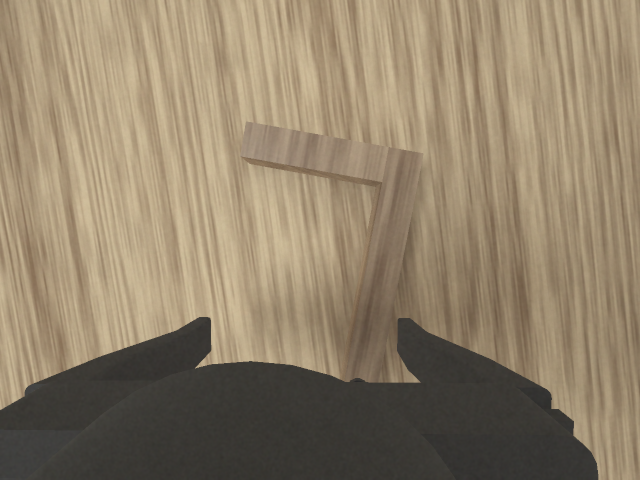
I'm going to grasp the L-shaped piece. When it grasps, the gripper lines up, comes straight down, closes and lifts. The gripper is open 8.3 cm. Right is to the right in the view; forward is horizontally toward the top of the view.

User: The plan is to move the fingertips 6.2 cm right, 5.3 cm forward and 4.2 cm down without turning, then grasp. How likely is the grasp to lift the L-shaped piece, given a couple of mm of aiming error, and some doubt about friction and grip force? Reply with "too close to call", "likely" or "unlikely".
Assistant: likely
